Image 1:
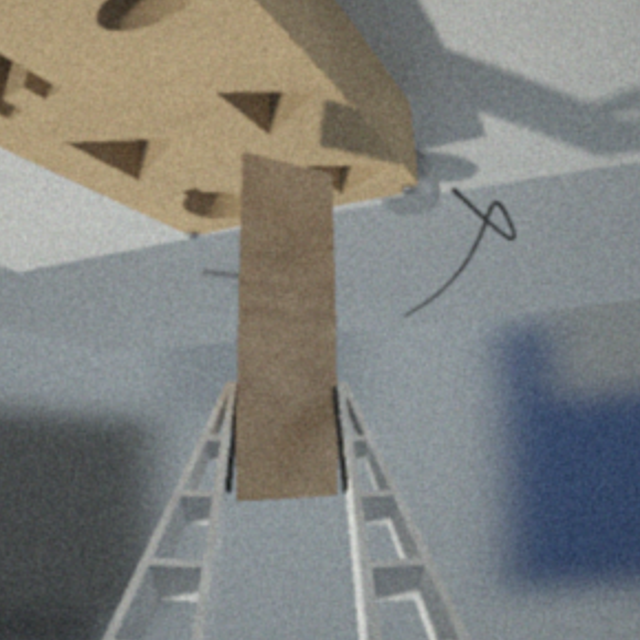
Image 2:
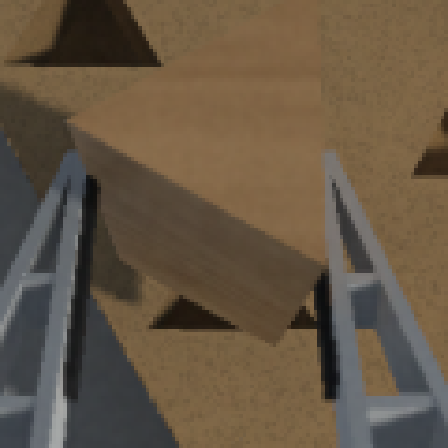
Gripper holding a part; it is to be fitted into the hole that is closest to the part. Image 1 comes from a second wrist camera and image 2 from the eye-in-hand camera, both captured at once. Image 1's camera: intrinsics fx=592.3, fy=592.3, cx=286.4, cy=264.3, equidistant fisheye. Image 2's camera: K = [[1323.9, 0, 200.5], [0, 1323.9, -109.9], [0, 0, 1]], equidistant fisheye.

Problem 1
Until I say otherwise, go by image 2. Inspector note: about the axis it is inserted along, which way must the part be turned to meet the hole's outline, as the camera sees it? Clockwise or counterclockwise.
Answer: counterclockwise
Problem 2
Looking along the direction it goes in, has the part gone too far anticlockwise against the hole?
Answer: No
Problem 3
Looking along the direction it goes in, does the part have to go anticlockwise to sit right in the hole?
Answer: Yes
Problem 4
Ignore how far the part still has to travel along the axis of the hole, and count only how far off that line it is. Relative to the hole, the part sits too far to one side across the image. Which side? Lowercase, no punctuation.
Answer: left
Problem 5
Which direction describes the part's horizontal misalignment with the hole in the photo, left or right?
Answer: Left
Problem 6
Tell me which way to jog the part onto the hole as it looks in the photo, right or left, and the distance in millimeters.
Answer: Right, 2.5 millimeters
